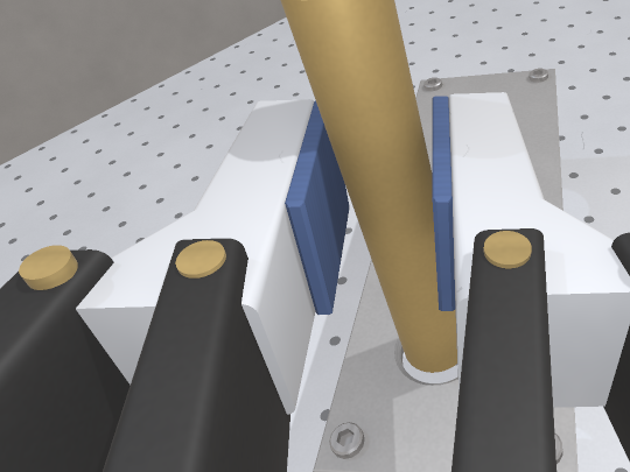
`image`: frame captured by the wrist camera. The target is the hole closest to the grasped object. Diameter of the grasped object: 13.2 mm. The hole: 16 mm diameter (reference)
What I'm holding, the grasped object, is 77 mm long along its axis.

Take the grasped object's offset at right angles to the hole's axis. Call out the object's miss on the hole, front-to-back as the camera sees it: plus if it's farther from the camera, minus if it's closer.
-1.1 mm

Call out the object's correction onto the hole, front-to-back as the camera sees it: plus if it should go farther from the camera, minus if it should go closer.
+1.1 mm
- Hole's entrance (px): [437, 346]
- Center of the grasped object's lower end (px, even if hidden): [437, 347]
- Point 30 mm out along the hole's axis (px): [408, 245]
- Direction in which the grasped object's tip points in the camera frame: [0.16, 0.73, 0.66]
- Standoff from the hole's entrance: 1.1 mm
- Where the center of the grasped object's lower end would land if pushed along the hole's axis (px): [437, 350]
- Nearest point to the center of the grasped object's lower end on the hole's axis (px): [436, 343]
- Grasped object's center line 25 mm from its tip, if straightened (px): [413, 265]
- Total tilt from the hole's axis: 0 degrees
